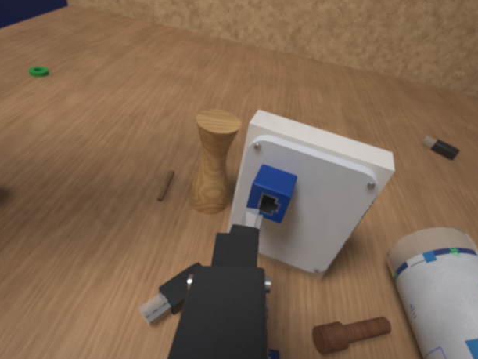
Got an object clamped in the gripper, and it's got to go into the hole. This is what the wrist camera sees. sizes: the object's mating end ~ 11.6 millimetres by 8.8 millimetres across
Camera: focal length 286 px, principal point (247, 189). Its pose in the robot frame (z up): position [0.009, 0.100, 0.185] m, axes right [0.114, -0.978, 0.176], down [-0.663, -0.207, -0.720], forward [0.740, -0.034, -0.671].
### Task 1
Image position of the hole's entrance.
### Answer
(267, 204)
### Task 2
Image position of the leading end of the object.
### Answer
(252, 216)
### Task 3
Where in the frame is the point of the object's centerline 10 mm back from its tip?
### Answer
(248, 230)
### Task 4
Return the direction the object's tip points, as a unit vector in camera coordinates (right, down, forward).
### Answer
[0.22, -0.60, 0.77]
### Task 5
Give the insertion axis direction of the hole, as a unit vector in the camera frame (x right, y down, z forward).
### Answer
[0.30, -0.61, 0.73]
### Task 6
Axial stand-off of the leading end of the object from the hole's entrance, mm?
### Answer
10 mm
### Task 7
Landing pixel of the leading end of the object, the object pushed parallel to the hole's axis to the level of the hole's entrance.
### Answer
(257, 204)
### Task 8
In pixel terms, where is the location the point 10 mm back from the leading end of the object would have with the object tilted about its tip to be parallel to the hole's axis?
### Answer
(246, 230)
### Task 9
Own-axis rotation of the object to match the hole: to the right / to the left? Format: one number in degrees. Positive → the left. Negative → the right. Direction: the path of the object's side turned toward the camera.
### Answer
-11
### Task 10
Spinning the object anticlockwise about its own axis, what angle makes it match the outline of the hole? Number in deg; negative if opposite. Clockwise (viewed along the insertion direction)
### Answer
-11
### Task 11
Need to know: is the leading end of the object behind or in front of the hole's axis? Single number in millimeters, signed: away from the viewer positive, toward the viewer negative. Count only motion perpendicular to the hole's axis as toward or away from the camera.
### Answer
3
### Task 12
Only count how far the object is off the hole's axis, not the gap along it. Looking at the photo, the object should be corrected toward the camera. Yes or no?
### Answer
Yes
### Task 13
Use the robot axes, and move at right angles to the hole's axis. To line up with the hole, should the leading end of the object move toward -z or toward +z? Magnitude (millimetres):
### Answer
2 mm +z
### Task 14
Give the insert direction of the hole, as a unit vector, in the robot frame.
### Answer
[0.98, -0.20, 0.00]
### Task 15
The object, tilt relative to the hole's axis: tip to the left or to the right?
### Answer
Left
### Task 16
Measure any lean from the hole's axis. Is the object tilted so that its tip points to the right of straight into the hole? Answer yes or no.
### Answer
no
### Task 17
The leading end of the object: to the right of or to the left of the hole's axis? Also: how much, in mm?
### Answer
5 mm left
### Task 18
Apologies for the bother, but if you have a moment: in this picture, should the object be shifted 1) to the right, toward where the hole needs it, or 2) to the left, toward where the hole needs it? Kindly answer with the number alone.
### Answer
1
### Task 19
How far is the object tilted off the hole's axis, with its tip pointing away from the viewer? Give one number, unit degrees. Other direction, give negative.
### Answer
3
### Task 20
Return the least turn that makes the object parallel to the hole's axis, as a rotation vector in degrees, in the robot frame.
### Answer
[-1, -3, -5]
